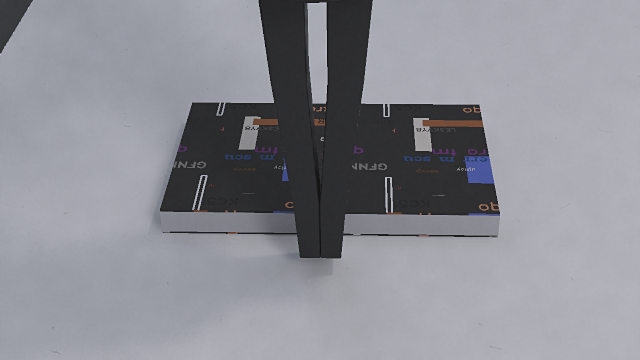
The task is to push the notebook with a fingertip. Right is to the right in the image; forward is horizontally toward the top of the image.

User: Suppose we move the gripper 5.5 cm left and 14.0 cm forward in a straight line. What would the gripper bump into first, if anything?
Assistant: The notebook
